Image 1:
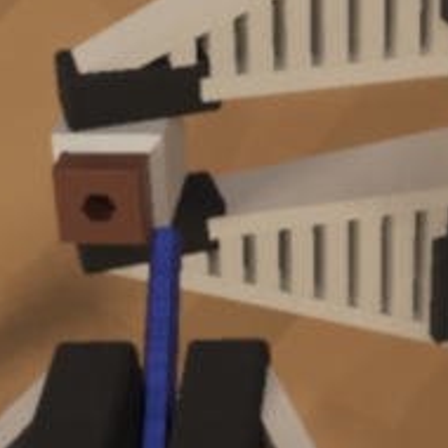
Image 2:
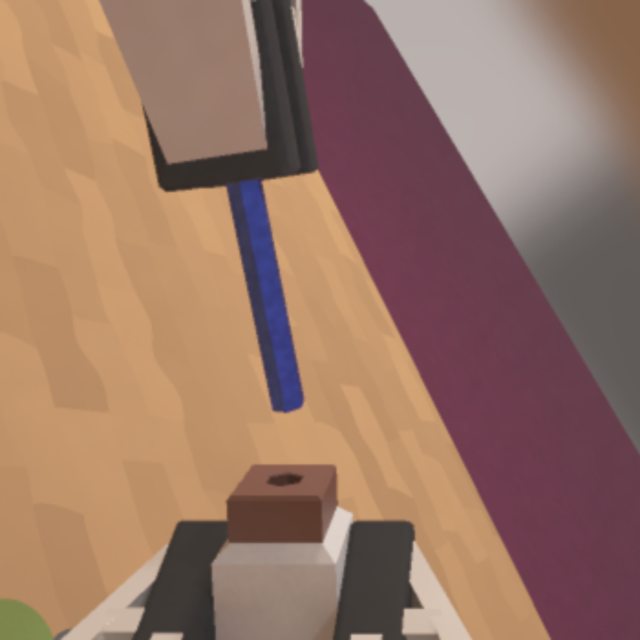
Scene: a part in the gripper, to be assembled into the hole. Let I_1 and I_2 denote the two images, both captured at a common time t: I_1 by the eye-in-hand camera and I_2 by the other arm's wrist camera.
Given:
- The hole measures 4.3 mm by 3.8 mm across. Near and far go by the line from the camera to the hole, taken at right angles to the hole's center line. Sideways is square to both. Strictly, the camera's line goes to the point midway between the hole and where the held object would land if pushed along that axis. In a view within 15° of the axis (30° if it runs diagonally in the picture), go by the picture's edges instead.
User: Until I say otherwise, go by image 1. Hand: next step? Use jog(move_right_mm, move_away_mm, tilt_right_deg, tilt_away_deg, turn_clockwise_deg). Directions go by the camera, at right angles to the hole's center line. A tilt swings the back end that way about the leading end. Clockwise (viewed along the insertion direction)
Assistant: jog(-8.2, 6.6, -9, -4, 2)
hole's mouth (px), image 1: (99, 209)
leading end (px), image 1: (166, 236)
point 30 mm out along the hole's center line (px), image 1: (30, 366)
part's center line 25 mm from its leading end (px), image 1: (158, 406)
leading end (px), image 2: (288, 407)
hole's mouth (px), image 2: (284, 479)
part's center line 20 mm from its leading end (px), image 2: (248, 205)
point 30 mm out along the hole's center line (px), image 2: (271, 207)
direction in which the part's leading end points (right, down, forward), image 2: [0.14, 0.95, 0.29]
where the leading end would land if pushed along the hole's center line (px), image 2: (293, 514)
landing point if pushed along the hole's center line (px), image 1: (181, 187)

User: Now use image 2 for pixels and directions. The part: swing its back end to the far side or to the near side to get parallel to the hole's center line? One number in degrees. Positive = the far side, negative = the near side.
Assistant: 5.8

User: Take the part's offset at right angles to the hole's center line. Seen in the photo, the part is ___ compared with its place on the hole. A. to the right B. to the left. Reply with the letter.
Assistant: A

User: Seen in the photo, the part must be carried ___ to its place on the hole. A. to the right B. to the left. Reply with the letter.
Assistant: B

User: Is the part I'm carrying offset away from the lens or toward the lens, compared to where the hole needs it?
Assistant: It's offset toward the lens.

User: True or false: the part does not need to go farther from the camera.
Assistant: False
